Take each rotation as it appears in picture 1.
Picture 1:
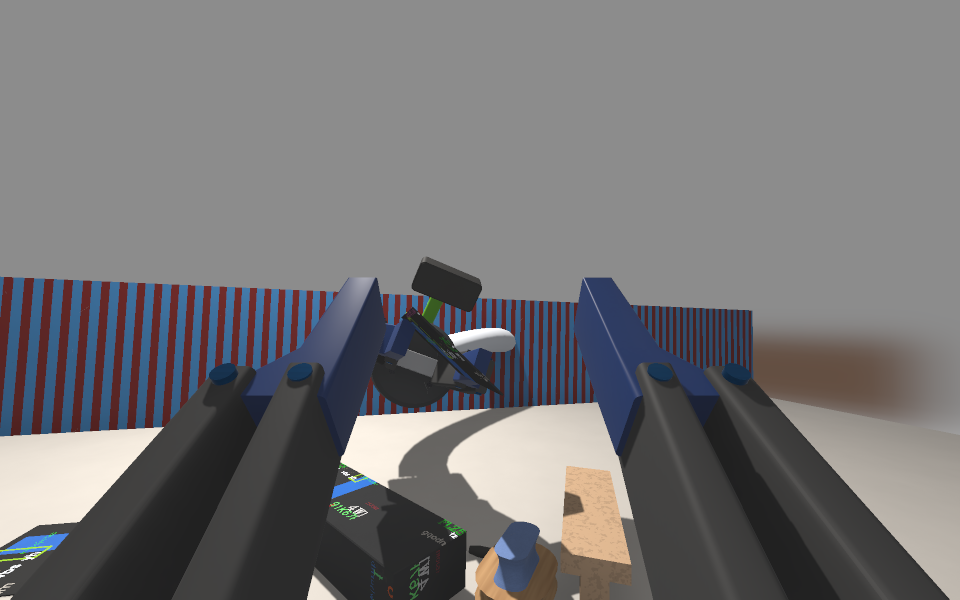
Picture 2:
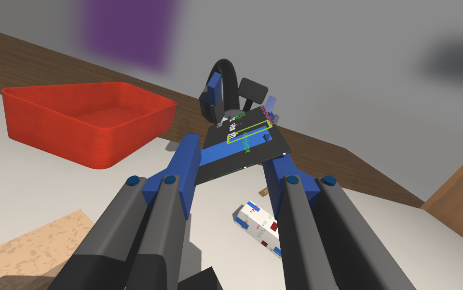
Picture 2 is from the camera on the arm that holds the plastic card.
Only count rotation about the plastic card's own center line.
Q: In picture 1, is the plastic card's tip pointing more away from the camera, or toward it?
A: toward
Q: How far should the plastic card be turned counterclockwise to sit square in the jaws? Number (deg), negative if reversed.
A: 23
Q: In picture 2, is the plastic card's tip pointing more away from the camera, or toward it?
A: away
